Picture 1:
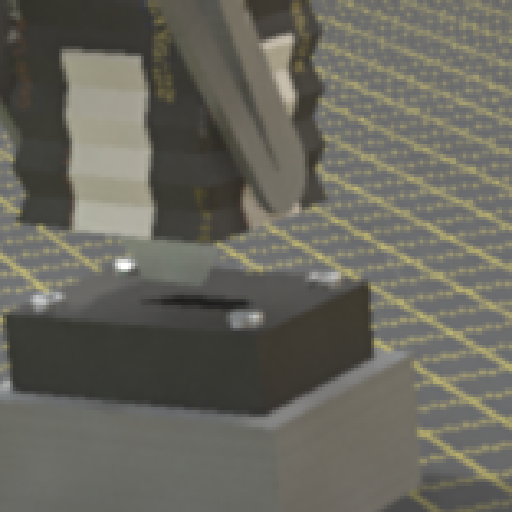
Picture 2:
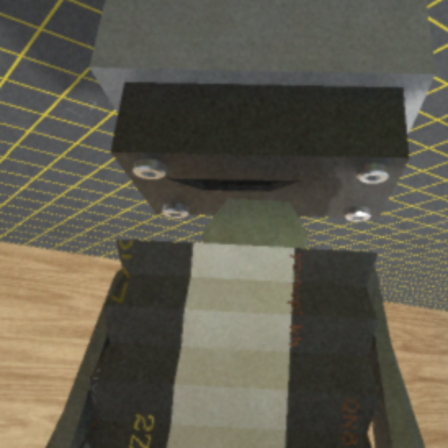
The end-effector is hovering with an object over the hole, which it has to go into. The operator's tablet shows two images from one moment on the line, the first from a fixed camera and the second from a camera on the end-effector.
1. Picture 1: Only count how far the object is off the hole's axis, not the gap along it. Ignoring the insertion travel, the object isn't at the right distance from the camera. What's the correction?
Bring it closer to the camera.

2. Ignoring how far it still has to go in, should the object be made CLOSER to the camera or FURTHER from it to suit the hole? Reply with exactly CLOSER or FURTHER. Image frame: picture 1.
CLOSER

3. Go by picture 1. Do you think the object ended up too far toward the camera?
No

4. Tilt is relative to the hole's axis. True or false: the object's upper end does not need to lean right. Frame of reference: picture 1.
true

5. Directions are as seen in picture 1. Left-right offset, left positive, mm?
4.6 mm

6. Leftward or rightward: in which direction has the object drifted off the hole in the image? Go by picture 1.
Leftward

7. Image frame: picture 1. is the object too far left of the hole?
yes
